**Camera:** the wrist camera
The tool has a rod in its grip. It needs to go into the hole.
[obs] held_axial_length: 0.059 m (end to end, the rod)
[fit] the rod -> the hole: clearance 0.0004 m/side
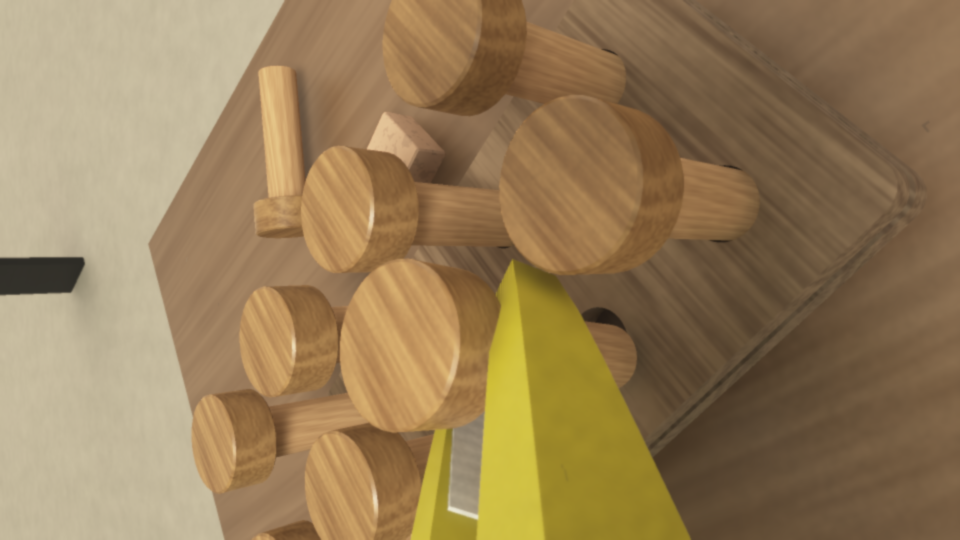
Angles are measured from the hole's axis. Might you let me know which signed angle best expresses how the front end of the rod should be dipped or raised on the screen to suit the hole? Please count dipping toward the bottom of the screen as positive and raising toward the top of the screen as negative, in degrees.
-7°
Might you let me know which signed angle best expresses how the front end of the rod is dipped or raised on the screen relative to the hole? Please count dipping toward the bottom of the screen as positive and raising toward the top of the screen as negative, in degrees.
+7°
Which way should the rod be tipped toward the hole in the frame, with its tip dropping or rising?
rising
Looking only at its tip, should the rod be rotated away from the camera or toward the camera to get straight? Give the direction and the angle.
Toward the camera, 6°
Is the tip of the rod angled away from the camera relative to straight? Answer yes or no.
yes
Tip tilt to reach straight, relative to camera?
6° toward the camera.
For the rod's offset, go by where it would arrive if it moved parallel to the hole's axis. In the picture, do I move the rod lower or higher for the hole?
Move it higher in the picture.
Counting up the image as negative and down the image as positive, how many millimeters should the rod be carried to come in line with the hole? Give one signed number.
-3.6 mm
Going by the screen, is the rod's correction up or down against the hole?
The correction is up on the screen.
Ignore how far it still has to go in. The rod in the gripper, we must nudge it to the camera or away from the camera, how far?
Away from the camera, 3.3 mm.
